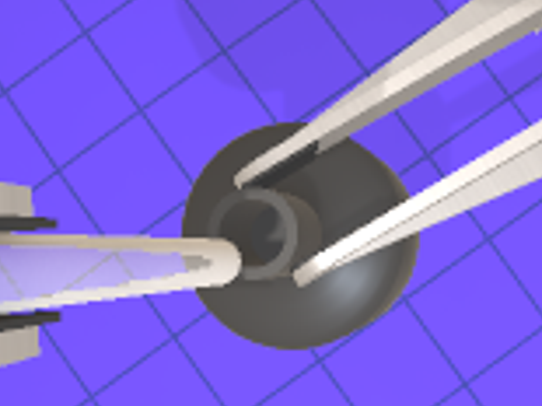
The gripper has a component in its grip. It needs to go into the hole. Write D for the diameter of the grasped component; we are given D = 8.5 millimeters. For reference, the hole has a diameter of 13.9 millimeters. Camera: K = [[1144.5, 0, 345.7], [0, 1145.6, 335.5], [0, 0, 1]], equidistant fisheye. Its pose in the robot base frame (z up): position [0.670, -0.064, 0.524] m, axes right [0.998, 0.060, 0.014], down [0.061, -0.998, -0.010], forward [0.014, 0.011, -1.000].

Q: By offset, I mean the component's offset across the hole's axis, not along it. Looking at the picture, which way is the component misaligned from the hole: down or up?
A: Down
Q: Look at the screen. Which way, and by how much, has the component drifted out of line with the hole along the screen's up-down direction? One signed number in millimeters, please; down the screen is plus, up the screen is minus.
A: +5.5 mm
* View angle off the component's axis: 14°
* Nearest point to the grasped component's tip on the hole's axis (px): (233, 232)
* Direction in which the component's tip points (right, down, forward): [0.14, -0.07, 0.99]
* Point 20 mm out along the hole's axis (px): (228, 231)
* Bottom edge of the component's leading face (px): (218, 284)
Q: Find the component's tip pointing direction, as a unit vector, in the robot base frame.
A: [0.14, 0.09, -0.99]
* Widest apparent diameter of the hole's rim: 69 px
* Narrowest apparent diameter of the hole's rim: 67 px
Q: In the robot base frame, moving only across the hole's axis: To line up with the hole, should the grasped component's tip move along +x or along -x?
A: +x
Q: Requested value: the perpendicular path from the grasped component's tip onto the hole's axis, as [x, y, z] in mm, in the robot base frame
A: [2.5, 5.7, 0.9]
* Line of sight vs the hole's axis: 12°
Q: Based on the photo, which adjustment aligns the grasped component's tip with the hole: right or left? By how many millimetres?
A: Right, 2.8 mm
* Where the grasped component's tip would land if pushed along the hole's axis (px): (238, 261)
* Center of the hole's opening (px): (252, 233)
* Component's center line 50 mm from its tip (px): (133, 266)
